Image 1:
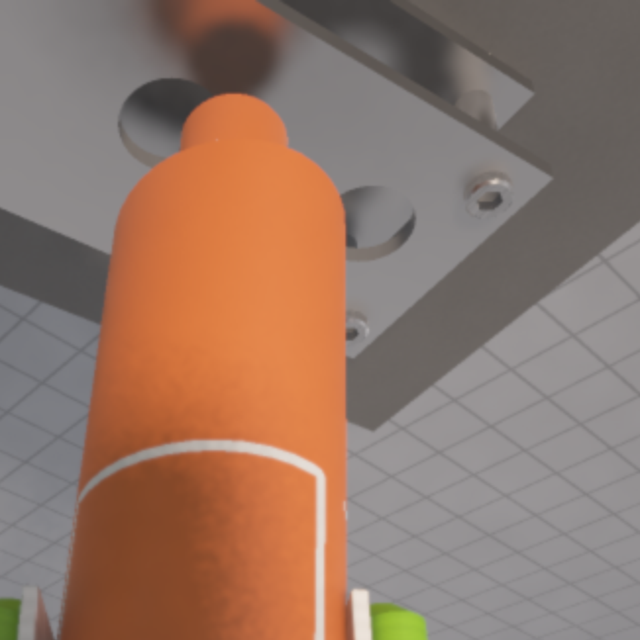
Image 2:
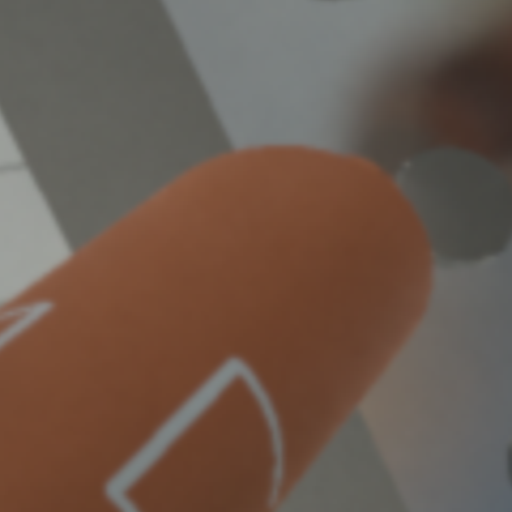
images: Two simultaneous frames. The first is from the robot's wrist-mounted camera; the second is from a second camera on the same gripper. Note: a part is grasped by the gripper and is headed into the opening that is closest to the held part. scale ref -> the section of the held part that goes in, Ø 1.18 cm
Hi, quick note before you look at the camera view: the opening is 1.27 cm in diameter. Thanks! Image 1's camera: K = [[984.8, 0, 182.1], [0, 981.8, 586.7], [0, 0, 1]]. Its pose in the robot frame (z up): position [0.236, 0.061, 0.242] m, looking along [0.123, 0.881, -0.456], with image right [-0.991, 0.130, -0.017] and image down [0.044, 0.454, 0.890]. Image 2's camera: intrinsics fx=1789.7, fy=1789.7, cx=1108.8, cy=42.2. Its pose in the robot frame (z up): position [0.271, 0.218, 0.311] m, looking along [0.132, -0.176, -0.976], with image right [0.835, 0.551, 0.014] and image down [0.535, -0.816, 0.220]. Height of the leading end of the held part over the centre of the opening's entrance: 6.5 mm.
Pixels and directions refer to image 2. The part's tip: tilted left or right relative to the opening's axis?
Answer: Left
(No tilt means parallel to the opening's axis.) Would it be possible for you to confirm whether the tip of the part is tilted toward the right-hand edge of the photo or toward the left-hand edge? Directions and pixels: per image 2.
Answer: It is tilted toward the left-hand edge.
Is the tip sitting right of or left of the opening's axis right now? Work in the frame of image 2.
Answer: Left
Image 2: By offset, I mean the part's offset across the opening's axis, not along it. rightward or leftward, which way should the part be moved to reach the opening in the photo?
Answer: rightward
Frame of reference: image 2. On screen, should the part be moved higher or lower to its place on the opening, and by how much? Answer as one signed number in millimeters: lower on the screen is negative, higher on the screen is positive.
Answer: -2 mm
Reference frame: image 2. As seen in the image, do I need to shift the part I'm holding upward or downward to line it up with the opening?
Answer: downward
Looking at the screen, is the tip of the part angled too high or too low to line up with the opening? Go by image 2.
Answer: Too high
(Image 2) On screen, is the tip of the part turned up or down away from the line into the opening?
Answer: up
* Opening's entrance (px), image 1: (172, 127)
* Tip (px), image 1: (234, 138)
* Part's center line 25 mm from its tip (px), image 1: (222, 310)
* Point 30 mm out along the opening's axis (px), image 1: (165, 322)
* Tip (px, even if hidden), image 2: (346, 211)
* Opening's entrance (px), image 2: (452, 209)
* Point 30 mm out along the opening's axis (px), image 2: (327, 322)
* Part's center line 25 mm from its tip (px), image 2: (237, 316)
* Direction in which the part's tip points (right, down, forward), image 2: [-0.06, -0.25, 0.97]
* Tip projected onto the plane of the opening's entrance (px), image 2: (372, 191)
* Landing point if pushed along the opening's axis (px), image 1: (233, 100)
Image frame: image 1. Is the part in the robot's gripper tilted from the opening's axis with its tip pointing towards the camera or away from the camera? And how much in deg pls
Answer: 0.4 deg towards
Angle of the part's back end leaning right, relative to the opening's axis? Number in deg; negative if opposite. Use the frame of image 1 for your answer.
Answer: -3.1
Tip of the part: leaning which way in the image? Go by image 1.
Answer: Right
